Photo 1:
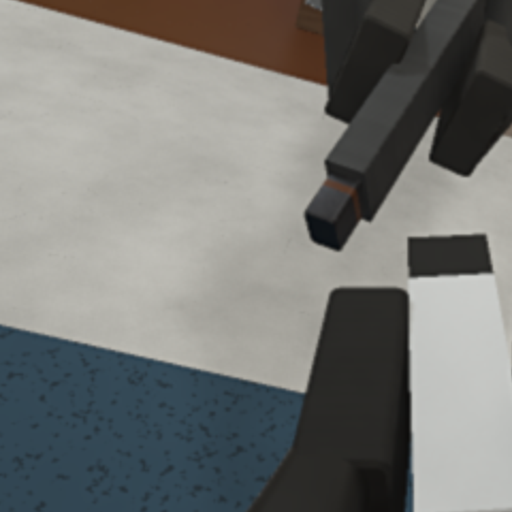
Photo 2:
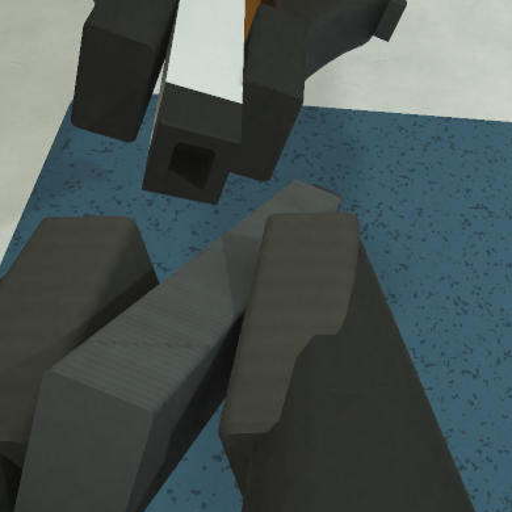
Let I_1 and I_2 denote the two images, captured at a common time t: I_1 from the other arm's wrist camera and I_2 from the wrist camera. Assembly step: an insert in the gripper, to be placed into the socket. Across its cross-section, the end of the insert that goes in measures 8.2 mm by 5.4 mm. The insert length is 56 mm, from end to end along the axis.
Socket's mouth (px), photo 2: (190, 167)
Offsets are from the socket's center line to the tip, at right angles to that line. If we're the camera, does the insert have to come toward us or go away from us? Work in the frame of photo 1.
away from us
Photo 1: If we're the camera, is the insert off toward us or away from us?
toward us
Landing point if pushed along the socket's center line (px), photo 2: (315, 180)
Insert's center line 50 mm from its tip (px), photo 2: (132, 413)
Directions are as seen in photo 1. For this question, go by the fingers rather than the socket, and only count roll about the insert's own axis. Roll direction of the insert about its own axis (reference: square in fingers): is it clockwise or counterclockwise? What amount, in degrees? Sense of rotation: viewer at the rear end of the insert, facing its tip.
Clockwise, 23°
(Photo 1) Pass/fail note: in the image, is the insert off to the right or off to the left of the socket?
Off to the left
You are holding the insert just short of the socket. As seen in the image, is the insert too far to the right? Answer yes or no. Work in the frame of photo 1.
No
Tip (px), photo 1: (322, 232)
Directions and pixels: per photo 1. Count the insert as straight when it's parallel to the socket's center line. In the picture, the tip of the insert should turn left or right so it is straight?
right
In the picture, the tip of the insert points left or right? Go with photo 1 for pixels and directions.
left
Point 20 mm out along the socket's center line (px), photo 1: (440, 199)
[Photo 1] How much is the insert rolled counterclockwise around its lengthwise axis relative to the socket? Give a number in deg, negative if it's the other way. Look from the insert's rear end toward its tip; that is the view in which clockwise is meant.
4
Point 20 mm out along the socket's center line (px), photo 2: (178, 274)
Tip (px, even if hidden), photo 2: (318, 212)
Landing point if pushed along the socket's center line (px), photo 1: (318, 261)
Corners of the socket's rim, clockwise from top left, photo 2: (176, 141), (217, 151), (203, 191), (164, 183)
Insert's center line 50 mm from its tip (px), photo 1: (455, 28)
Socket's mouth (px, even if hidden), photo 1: (447, 273)
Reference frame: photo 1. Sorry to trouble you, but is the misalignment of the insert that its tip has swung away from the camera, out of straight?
Yes
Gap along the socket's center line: 7.1 mm
